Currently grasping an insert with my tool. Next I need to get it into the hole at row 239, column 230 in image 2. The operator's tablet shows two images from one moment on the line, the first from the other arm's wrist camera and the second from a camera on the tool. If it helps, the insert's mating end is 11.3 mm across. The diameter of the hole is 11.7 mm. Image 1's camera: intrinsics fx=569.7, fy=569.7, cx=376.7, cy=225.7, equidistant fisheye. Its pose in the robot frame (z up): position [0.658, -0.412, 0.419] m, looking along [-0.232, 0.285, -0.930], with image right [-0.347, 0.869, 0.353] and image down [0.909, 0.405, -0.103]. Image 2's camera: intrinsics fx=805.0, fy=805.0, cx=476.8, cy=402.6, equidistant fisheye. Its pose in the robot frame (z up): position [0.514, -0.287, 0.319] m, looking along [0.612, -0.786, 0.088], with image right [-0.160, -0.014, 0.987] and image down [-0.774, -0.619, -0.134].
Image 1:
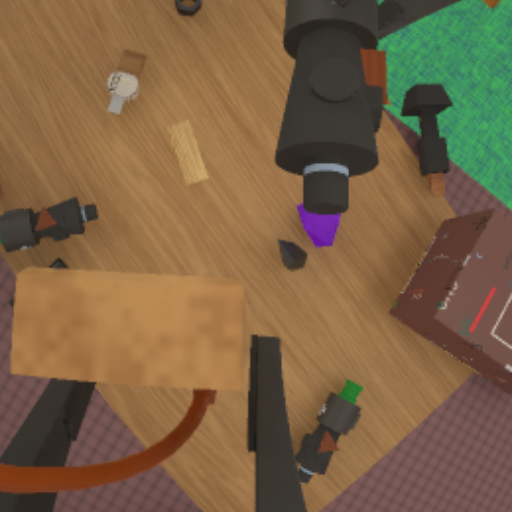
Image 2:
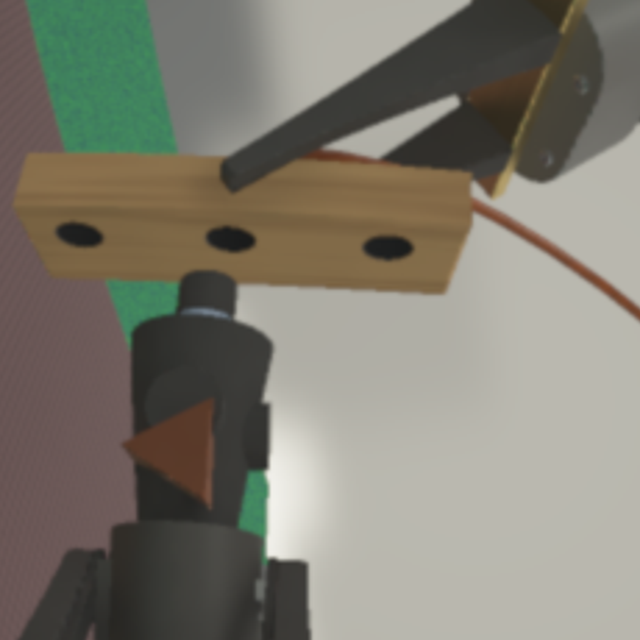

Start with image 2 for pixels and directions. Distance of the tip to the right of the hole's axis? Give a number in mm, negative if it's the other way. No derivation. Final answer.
-3.3
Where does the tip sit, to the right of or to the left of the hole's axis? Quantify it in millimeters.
3.3 mm left
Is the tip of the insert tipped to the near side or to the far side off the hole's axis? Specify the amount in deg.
0 degrees
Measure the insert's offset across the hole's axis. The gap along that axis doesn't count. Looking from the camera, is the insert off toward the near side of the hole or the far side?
Near side
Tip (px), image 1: [325, 209]
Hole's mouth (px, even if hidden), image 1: [206, 310]
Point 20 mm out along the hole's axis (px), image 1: [210, 227]
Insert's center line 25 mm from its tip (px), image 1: [327, 116]
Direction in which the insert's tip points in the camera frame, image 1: [0.00, 0.97, -0.24]
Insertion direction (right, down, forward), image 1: [0.00, 0.97, -0.24]
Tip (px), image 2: [209, 283]
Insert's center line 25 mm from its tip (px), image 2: [195, 410]
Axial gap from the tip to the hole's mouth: 25.8 mm
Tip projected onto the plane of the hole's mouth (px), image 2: [224, 169]
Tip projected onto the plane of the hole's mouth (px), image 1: [324, 314]
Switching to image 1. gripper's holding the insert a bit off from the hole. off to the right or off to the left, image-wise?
to the right
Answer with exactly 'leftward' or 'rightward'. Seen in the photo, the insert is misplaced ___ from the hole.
rightward
